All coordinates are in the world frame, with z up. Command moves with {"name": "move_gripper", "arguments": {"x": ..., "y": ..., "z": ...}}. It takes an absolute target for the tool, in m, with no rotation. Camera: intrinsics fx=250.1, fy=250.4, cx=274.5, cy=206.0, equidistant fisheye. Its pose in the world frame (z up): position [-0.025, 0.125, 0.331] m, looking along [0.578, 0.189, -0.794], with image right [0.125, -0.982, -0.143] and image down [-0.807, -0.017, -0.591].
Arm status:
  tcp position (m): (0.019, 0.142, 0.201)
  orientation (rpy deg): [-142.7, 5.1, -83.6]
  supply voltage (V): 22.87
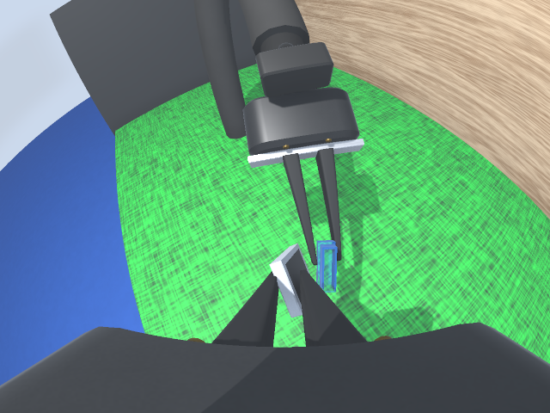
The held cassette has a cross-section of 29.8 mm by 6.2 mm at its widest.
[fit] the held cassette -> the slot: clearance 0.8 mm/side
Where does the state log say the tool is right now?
(0.019, 0.142, 0.201)
